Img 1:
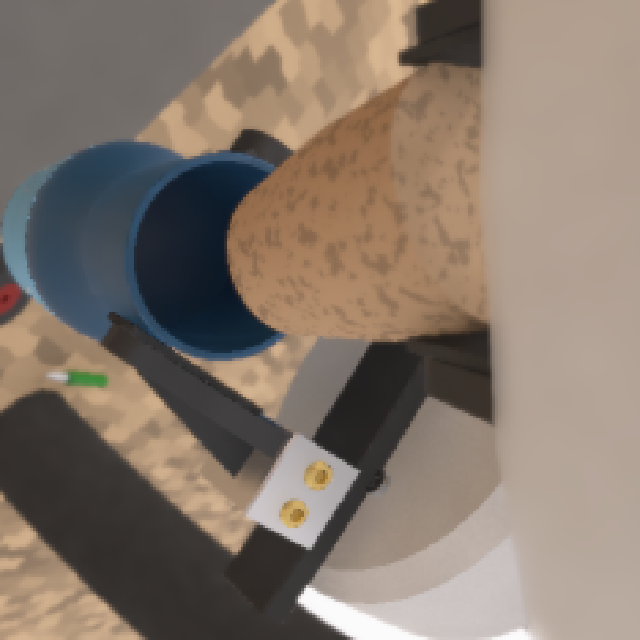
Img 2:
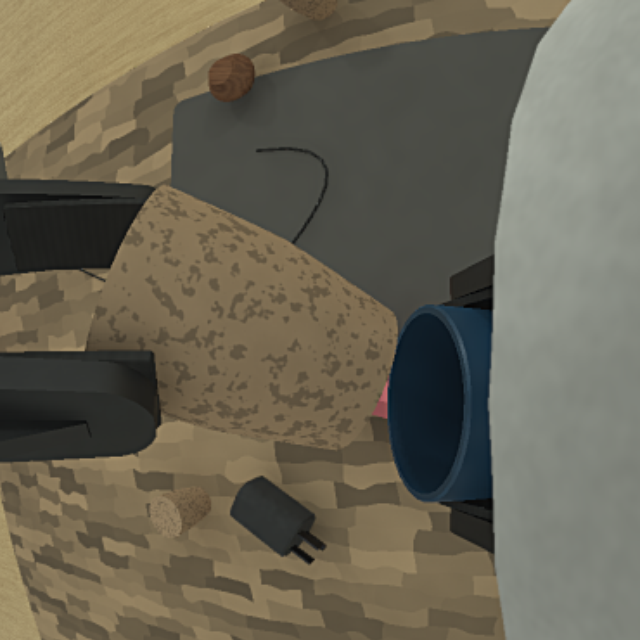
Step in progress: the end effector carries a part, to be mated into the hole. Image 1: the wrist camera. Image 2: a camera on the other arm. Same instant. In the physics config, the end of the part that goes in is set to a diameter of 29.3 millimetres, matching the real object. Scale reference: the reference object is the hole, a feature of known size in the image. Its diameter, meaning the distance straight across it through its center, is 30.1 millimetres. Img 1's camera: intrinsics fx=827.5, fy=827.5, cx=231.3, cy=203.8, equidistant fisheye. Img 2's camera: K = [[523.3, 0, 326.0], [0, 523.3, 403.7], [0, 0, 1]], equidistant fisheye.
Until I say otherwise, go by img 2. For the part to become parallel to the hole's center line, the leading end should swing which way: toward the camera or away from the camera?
Toward

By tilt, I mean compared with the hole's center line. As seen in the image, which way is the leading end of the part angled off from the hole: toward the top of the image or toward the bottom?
bottom

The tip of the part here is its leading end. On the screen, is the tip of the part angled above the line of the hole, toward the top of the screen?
No

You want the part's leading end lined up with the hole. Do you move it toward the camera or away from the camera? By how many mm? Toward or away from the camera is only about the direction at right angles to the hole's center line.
Away, 4 mm

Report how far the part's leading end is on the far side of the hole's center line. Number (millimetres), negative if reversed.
-4

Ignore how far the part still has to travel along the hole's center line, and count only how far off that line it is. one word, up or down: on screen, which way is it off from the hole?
up

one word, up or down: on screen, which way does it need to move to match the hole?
down
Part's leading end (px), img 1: x=293, y=257
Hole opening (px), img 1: x=227, y=257
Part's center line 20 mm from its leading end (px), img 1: x=388, y=224
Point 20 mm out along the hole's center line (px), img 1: x=279, y=264
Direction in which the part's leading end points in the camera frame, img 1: [-0.54, 0.26, 0.80]
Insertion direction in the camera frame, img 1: [-0.35, 0.01, 0.94]
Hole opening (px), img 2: x=420, y=403
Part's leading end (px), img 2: x=359, y=378
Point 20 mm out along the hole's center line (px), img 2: x=302, y=402
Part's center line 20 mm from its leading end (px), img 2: x=235, y=329
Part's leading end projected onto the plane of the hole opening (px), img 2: x=432, y=380
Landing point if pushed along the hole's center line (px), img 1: x=261, y=253

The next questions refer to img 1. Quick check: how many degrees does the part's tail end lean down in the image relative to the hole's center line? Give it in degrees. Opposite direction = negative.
-16
